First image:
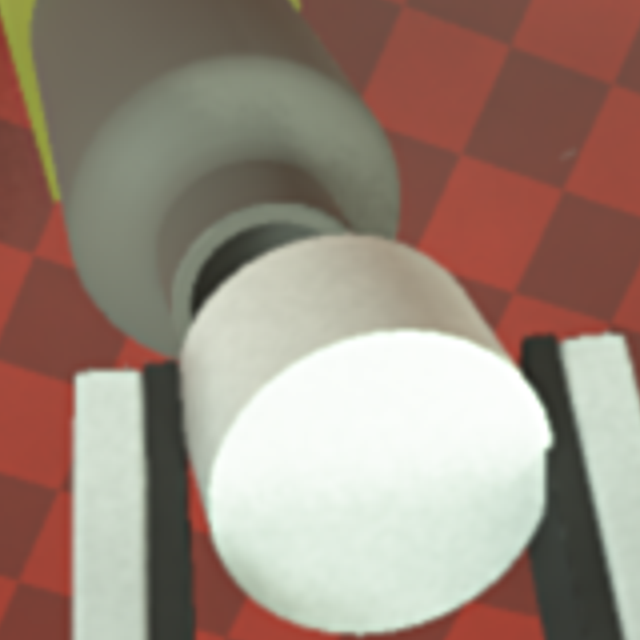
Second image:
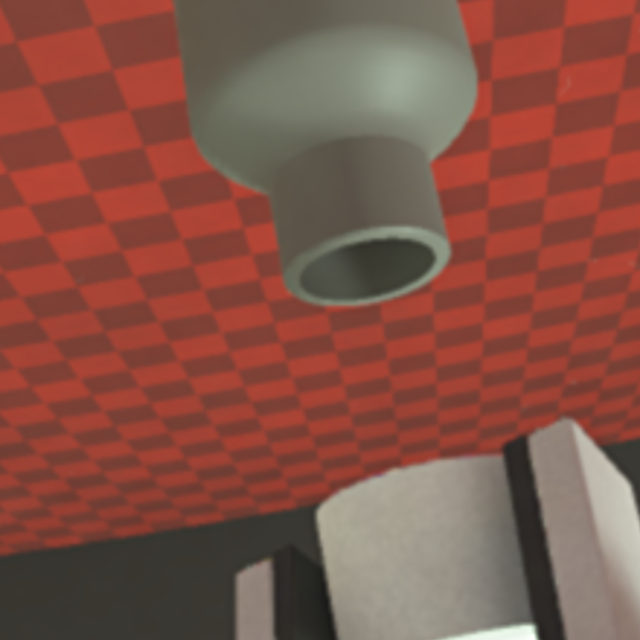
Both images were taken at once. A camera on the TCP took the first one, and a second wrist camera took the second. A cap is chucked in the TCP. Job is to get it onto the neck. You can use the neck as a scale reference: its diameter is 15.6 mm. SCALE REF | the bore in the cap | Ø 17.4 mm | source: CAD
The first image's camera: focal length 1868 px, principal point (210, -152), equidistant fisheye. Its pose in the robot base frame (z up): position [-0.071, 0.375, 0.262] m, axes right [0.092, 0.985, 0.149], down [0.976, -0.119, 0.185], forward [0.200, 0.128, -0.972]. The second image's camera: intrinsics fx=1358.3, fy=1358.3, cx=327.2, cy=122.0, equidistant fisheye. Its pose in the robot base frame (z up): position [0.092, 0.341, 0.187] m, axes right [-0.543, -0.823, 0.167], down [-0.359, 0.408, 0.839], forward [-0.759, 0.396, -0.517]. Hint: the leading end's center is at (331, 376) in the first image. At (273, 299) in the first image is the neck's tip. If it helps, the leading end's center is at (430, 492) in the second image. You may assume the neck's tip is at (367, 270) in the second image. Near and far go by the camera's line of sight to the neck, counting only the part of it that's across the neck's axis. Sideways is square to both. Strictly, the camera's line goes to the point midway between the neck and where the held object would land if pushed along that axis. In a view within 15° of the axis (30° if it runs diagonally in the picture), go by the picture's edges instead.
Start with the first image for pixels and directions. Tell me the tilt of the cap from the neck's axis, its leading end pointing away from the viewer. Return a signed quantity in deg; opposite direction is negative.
0.0

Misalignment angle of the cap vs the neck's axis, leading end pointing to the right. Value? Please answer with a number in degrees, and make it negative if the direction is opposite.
0.0

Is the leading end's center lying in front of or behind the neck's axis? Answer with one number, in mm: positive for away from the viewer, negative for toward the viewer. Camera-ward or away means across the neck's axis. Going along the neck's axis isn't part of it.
-4

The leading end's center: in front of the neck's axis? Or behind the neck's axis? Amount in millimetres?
4 mm in front
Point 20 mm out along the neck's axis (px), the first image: (328, 422)
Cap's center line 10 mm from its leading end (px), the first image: (365, 450)
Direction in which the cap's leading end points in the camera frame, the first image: [-0.15, -0.18, 0.97]
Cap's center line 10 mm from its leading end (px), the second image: (452, 600)
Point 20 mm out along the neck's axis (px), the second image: (409, 476)
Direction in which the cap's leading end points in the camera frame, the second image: [-0.17, -0.84, 0.52]
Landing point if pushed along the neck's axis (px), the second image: (386, 282)
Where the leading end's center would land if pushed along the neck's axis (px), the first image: (273, 253)

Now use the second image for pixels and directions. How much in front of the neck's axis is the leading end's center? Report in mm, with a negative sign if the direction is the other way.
-4
